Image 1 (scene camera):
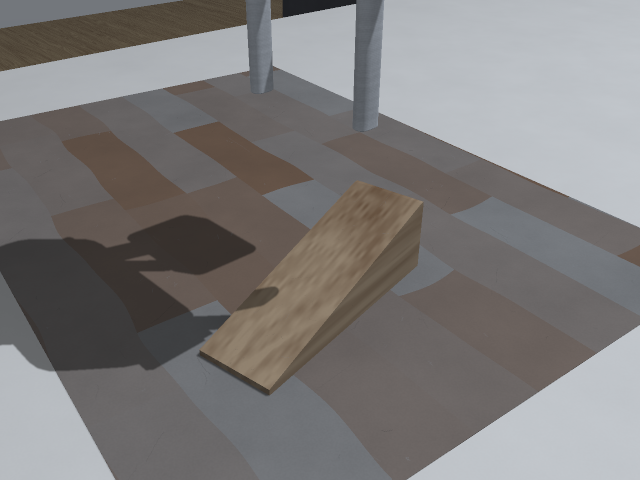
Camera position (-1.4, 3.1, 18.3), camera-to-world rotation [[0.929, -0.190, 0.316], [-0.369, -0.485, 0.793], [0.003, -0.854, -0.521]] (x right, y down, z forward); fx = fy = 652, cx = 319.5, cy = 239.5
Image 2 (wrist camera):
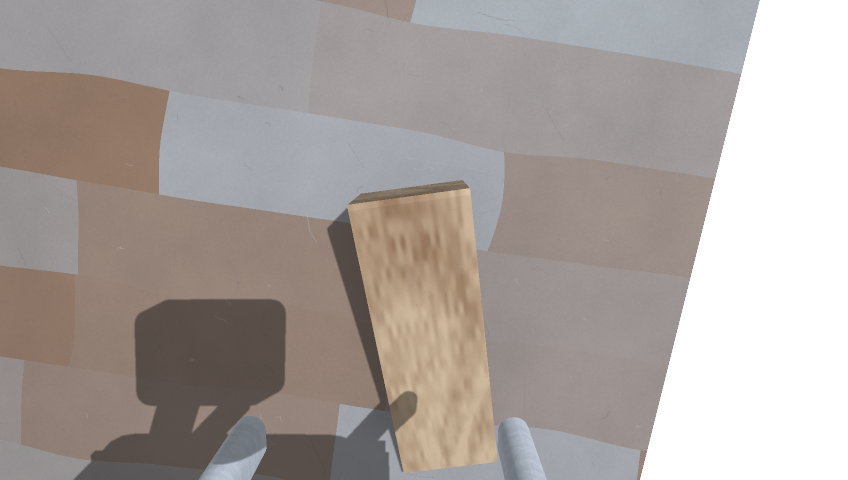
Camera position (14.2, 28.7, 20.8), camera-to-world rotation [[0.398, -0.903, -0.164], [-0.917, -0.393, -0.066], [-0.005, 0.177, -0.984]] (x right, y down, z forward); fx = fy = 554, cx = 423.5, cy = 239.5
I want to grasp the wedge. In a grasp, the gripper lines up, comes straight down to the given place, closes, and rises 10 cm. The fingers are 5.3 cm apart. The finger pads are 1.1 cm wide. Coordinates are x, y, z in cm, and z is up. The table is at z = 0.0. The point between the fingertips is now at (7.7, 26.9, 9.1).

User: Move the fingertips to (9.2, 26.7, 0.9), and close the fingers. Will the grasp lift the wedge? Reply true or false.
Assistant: true

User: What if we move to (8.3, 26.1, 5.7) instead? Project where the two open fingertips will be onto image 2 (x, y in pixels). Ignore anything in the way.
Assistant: (336, 368) and (519, 369)

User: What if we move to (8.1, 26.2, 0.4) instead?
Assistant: (352, 315) and (490, 316)

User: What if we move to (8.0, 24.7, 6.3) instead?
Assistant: (375, 405) and (563, 406)

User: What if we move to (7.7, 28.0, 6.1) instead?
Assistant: (262, 368) and (451, 369)

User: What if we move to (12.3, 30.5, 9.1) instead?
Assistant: (187, 191) and (438, 191)

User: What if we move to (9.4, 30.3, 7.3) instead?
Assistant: (187, 294) and (397, 295)
